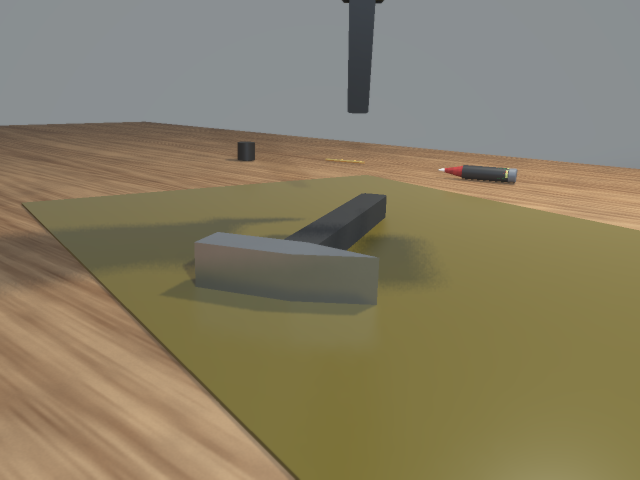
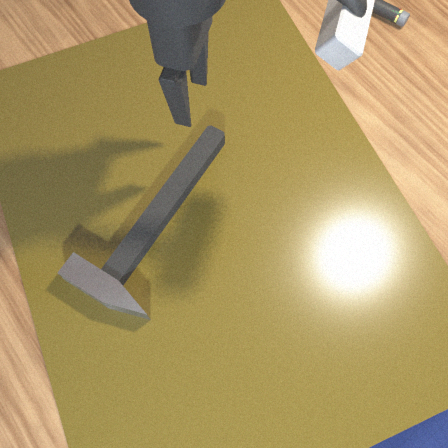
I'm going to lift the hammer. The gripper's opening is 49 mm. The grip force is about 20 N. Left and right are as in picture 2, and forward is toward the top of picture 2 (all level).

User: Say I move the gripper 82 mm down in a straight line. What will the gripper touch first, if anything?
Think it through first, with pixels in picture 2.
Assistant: Path of the gripper's tip: (191, 103) to (196, 148)
Height above the table: 90 mm to 8 mm
After 72 mm, a finger hits the hammer at (194, 162).
Answer: The hammer
